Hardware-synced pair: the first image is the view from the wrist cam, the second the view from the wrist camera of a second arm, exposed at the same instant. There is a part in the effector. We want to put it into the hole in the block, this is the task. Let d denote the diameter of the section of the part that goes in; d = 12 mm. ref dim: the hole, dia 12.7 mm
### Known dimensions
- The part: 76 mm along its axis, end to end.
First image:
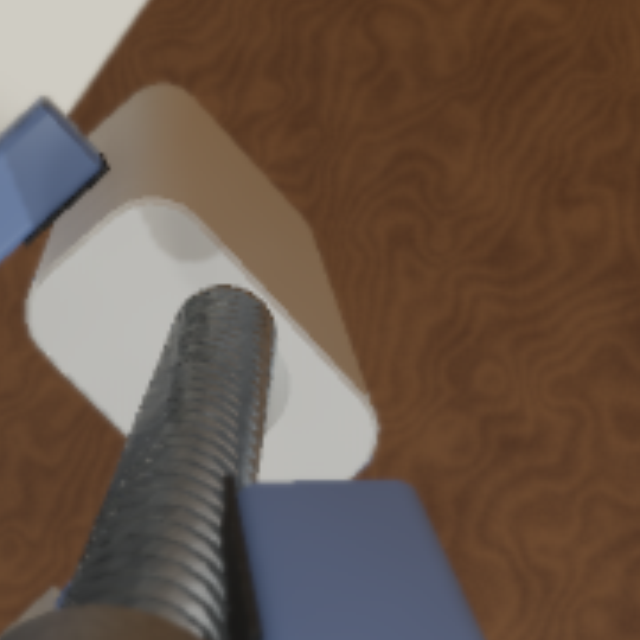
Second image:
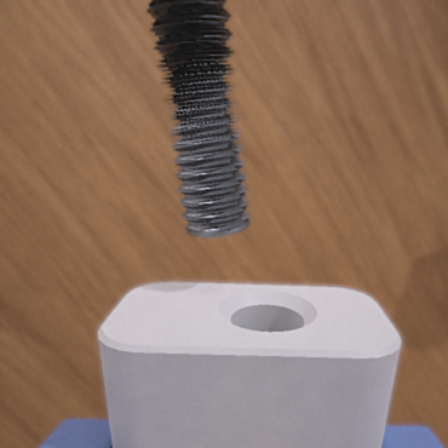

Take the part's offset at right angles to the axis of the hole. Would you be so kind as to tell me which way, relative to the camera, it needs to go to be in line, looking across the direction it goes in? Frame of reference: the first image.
Away from the camera

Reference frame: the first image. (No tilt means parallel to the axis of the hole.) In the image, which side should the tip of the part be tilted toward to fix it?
Left

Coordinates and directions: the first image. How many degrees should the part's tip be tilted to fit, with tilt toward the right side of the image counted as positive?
-7°

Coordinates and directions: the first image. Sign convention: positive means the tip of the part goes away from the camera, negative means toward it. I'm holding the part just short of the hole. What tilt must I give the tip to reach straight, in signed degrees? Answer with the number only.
-3

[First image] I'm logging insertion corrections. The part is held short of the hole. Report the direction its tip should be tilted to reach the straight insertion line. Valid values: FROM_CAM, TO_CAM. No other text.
TO_CAM
